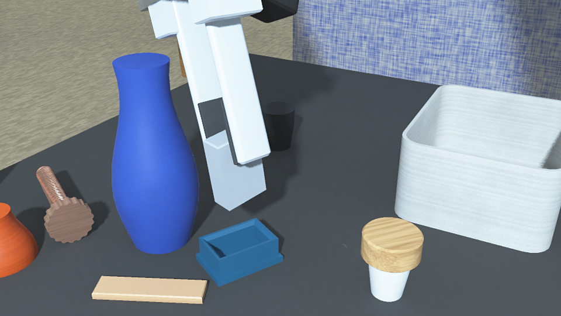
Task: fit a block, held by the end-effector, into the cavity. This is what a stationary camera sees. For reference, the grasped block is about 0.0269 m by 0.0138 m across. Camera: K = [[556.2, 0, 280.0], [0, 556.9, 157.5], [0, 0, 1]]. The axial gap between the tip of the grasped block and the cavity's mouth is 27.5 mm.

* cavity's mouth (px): (238, 237)
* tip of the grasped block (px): (241, 196)
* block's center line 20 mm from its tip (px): (235, 167)
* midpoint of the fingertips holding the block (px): (239, 159)
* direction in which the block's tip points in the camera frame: [0.11, 0.85, 0.51]
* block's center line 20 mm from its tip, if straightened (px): (239, 166)
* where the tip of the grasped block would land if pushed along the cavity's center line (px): (242, 236)
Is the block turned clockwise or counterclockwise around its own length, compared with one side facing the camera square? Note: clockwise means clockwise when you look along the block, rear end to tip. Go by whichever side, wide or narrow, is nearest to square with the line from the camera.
counterclockwise
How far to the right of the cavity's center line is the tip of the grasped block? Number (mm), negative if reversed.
2.5
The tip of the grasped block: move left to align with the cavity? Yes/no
yes
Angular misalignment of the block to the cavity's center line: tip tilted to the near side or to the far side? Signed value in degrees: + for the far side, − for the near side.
3
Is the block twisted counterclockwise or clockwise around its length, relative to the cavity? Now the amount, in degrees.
counterclockwise, 9°
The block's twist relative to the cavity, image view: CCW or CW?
CCW
